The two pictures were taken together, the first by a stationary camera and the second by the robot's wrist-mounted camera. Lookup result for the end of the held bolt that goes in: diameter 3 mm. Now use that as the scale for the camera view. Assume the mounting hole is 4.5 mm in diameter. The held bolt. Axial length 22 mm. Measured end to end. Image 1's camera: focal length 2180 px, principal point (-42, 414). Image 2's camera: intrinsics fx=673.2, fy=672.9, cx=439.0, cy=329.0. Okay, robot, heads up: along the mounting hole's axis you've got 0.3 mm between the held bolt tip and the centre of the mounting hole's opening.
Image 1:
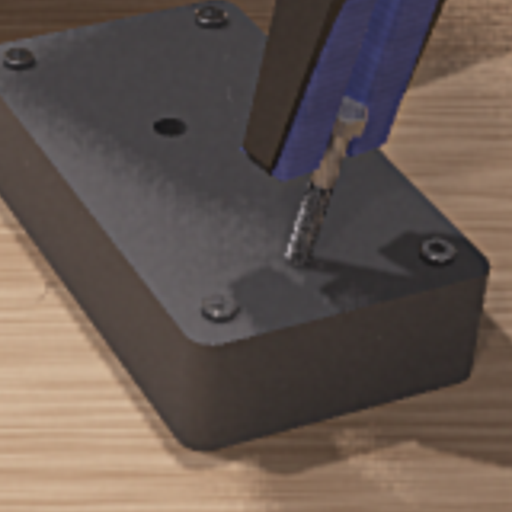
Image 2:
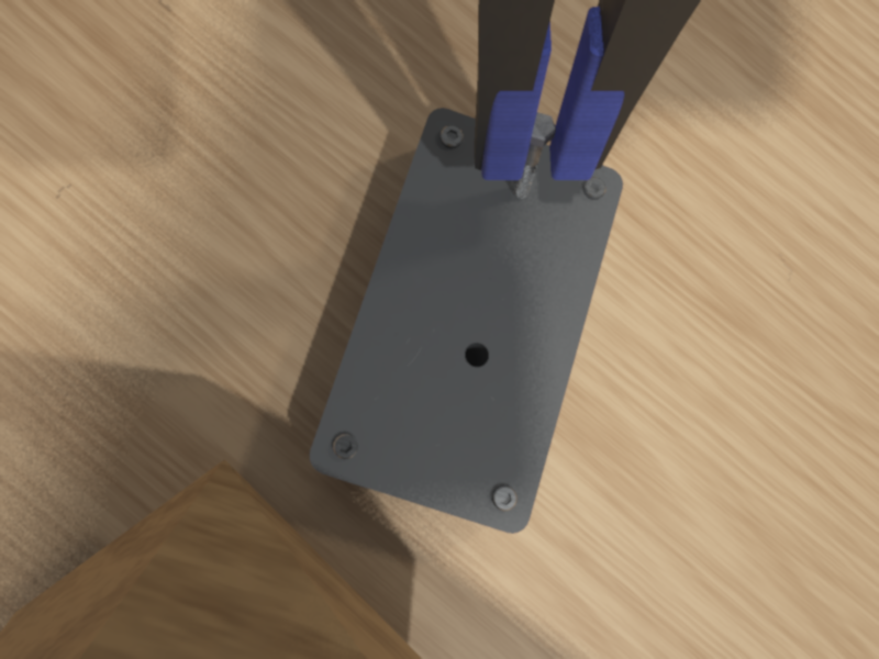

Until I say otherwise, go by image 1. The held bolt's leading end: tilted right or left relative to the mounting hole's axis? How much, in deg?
9.5° left
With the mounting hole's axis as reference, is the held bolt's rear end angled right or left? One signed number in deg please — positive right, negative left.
9.5
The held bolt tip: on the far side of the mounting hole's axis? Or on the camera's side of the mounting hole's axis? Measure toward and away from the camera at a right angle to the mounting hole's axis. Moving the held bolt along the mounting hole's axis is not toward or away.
Camera's side
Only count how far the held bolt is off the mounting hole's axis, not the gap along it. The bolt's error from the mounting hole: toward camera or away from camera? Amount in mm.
Toward camera, 27.5 mm.
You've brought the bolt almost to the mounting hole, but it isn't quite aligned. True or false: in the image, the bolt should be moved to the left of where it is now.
True
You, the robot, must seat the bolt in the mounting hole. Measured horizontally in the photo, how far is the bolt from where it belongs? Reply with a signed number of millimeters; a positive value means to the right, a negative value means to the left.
+17.1 mm
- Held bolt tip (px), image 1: (297, 258)
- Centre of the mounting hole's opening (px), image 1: (170, 127)
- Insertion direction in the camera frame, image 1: [0.01, 0.77, 0.64]
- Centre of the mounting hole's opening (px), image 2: (476, 355)
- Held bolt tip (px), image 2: (521, 191)
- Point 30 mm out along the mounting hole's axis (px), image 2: (516, 327)
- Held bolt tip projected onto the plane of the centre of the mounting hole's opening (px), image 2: (520, 192)
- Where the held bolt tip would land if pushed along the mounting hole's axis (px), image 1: (297, 260)
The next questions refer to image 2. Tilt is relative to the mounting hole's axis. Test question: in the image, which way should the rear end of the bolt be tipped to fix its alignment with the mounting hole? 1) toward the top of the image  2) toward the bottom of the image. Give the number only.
2
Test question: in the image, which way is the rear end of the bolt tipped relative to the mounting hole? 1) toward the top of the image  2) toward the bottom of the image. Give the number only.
1
